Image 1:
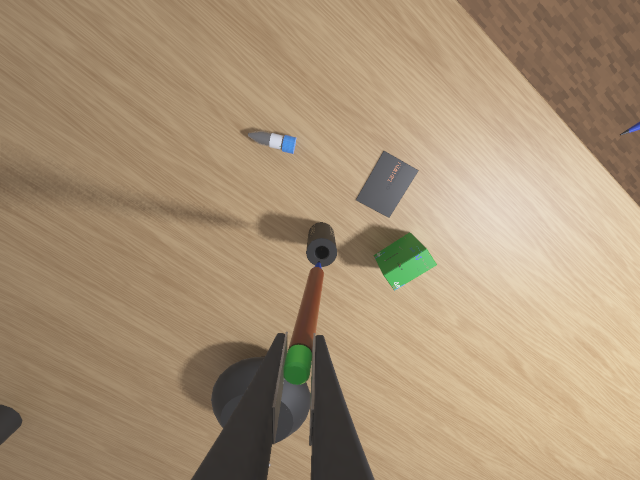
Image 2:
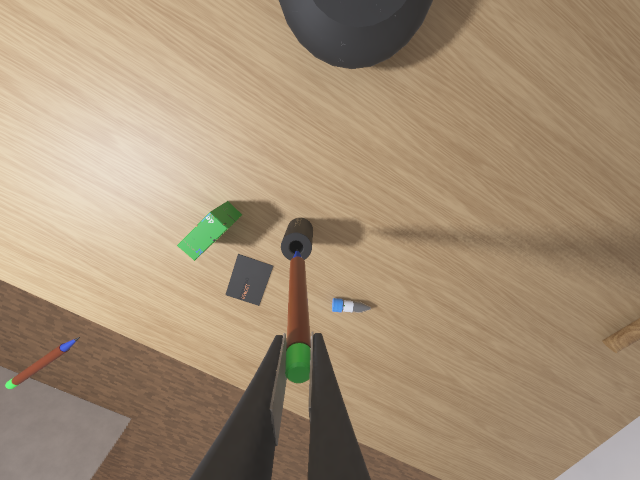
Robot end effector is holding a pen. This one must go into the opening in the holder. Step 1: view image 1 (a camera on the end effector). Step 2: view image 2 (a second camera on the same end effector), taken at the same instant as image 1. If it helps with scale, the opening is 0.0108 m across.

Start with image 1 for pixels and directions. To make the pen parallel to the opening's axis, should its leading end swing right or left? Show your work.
Leading end at (319,261)
50 mm back along its center line: (312,292)
If it were straight, that would be at (319,295)
The difference has a component of 6.3 px left
At about 1.73 px/mm, that's 6.3 / 1.73 = 3.6 mm
Its back end leans asin(3.6 / 50) = 4° that way, so its leading end points right
Final answer: left
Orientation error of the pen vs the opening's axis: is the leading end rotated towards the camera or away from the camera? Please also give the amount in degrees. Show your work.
Leading end at (319,261)
50 mm back along its center line: (312,292)
If it were straight, that would be at (319,295)
The difference has a component of 3.5 px towards the camera
At about 1.53 px/mm, that's 3.5 / 1.53 = 2.3 mm
Its back end leans asin(2.3 / 50) = 3° that way, so its leading end points away from the camera
Final answer: 3° away
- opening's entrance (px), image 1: (321,252)
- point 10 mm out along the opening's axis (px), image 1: (321,257)
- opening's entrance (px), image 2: (296,247)
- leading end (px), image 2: (297,249)
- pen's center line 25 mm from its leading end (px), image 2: (297,264)
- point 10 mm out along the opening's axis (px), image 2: (295,252)
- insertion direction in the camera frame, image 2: [0.00, -0.33, 0.95]
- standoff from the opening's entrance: 11.1 mm
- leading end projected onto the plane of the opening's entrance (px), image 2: (298,244)
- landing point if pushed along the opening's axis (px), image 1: (319,255)
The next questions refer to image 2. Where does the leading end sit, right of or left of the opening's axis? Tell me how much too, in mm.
1.1 mm right
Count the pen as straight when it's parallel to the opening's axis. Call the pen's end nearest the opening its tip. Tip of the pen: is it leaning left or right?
Left.
